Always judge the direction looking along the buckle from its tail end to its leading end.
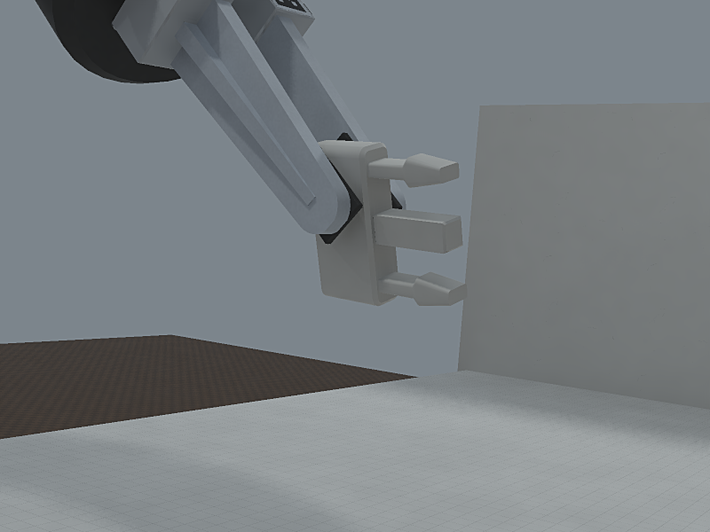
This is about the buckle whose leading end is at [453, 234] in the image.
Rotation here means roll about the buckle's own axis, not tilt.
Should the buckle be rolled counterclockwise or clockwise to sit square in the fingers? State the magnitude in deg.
Counterclockwise, 15°

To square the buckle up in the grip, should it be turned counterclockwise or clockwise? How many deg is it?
Counterclockwise, 15°
